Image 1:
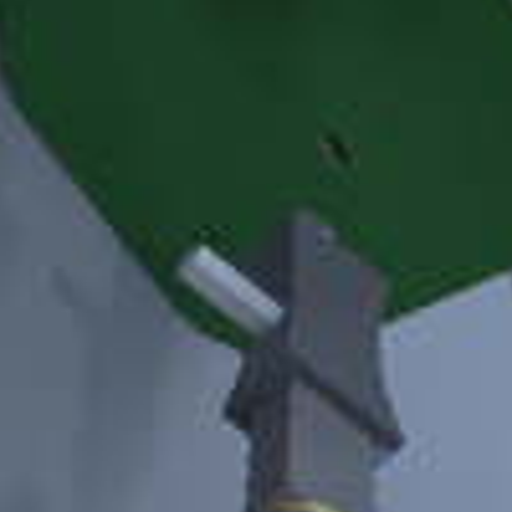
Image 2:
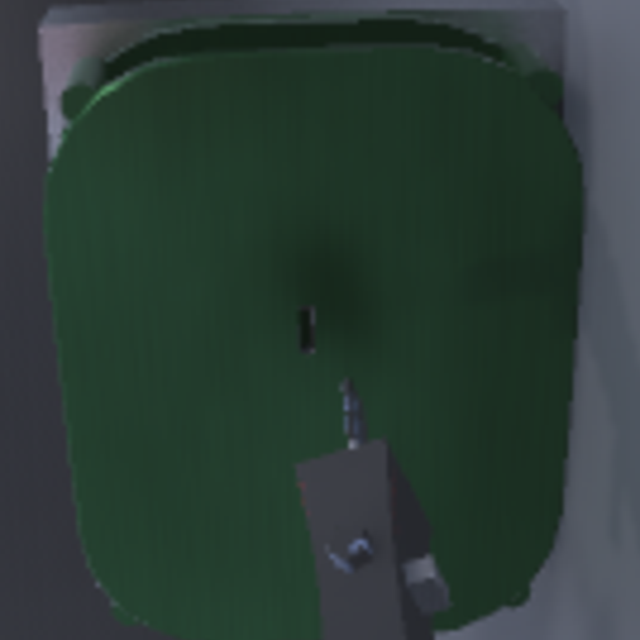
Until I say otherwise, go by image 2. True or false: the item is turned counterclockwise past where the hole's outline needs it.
True
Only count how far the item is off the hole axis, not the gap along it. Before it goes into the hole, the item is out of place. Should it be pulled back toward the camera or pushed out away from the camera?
Pulled back
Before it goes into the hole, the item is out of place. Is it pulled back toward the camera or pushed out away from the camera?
Pushed out
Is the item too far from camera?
Yes
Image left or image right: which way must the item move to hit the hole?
Image left
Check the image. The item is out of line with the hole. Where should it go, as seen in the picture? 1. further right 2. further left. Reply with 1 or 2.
2
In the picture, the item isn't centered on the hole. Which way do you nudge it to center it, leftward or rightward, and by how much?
Leftward, 4.3 mm
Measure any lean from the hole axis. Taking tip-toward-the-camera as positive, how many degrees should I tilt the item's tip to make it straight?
-18 degrees
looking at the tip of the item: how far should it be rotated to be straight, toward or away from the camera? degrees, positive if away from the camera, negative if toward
+18°
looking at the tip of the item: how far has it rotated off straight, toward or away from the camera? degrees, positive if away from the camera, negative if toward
-18°
